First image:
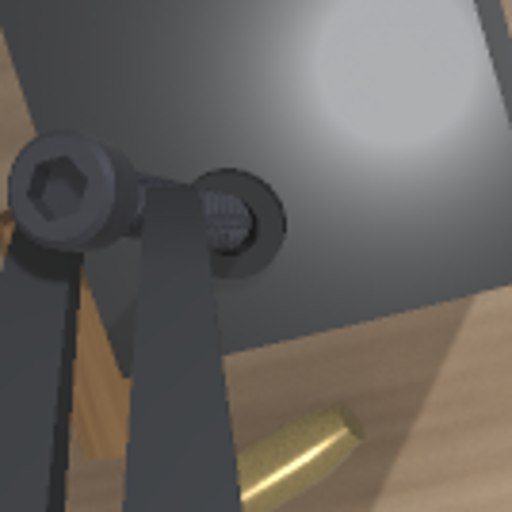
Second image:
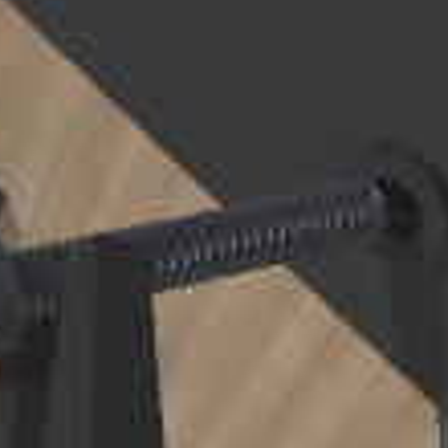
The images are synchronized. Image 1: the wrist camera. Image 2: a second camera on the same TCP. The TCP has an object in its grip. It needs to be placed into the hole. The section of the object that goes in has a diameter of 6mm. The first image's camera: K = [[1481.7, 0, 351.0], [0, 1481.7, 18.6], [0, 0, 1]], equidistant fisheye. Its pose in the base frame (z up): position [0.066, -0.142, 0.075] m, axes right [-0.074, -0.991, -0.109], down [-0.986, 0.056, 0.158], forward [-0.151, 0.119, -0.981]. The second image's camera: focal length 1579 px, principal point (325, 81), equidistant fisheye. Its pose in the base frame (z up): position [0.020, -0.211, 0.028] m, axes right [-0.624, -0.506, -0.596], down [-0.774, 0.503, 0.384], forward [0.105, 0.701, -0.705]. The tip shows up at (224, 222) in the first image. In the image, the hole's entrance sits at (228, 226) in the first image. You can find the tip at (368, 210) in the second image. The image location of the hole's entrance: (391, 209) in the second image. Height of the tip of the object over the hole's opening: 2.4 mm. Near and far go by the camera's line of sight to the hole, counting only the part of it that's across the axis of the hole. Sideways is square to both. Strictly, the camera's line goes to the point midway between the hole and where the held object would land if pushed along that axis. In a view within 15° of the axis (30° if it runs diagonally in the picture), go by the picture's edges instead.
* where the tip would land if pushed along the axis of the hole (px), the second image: (384, 198)
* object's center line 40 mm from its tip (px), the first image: (61, 189)
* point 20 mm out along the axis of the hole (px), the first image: (187, 290)
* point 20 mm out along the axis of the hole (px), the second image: (251, 317)
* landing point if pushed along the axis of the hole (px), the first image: (228, 216)
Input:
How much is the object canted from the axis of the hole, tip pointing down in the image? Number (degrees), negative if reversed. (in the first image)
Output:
20
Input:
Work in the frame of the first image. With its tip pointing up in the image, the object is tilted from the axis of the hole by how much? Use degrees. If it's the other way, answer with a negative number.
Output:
-20
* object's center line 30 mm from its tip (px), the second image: (58, 278)
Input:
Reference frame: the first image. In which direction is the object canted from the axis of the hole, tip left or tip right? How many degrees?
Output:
right, 8°
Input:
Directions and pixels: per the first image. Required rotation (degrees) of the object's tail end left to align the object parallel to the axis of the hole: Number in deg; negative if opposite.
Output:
-8
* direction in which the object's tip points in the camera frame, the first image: [0.23, 0.19, 0.95]
